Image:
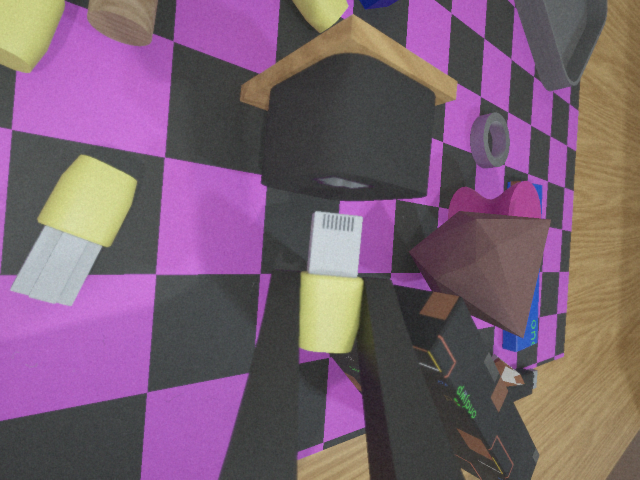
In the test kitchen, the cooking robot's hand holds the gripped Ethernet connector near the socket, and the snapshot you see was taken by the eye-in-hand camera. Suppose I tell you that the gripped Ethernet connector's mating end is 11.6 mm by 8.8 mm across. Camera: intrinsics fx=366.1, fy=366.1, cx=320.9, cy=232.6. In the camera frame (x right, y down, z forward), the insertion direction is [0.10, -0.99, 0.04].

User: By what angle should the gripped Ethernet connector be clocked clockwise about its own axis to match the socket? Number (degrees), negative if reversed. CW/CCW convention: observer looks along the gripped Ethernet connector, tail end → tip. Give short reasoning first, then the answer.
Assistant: Across its tip, its midline runs from (313, 212) to (359, 217)
Matched to the socket, that would run from (318, 211) to (353, 217)
So it's rolled about 31° anticlockwise
So: +31
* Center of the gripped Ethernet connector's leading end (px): (336, 214)
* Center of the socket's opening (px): (343, 182)
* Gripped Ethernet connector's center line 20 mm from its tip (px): (329, 295)
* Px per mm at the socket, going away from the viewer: 0.7
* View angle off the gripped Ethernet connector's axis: 85°
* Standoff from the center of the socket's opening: 8.2 mm
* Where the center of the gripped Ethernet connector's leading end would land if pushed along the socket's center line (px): (340, 181)
